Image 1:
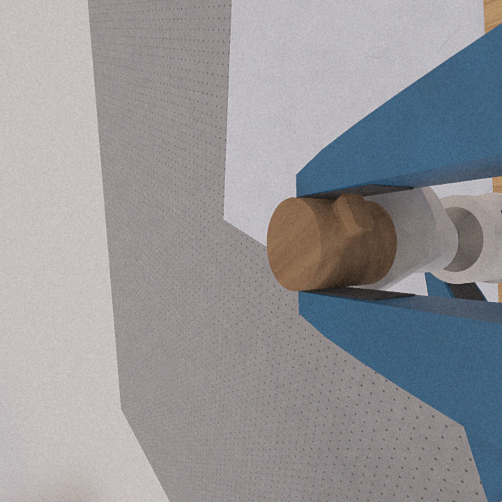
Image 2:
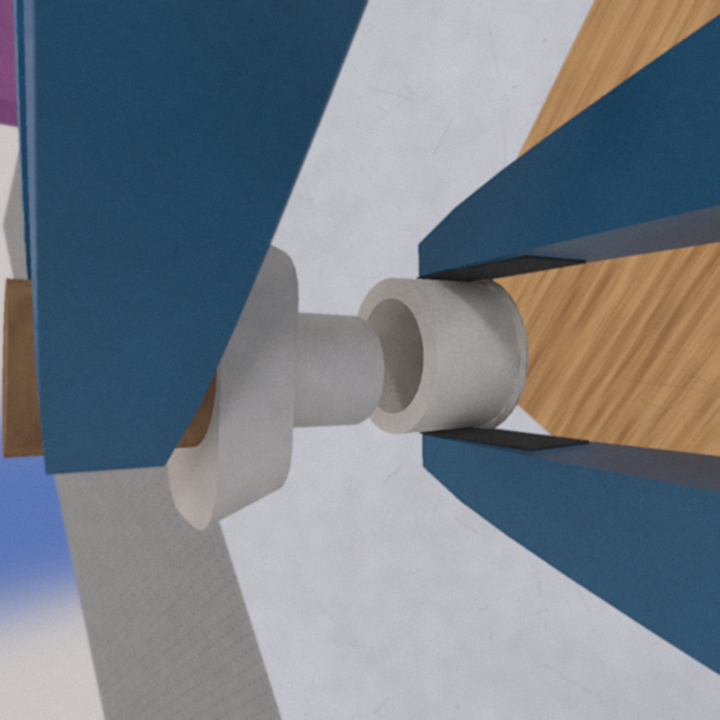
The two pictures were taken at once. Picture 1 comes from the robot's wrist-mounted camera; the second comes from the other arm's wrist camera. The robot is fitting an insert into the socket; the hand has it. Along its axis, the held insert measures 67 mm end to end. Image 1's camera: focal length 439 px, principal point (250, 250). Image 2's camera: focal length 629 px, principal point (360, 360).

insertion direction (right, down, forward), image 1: [0.88, -0.04, 0.47]
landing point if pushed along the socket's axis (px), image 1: (445, 240)
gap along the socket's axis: 7.9 mm
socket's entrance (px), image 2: (389, 356)
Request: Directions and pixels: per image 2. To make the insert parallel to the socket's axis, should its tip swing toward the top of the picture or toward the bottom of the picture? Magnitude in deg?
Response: up, 2°
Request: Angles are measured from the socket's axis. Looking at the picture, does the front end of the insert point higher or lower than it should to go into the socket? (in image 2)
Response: lower
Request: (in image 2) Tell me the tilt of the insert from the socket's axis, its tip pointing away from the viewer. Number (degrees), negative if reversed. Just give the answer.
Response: 1
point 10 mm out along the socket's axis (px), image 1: (435, 240)
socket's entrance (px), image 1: (453, 239)
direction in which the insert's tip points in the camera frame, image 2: [0.86, 0.01, 0.51]
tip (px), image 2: (356, 370)
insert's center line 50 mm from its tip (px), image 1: (333, 243)
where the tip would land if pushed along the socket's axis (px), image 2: (386, 369)
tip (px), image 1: (432, 241)
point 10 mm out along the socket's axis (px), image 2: (350, 356)
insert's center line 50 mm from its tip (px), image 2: (114, 368)
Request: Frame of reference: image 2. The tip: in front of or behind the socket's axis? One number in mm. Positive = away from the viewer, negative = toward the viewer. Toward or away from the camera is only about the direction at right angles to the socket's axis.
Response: 1.5
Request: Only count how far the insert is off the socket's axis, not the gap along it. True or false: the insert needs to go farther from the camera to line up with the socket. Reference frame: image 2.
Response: False
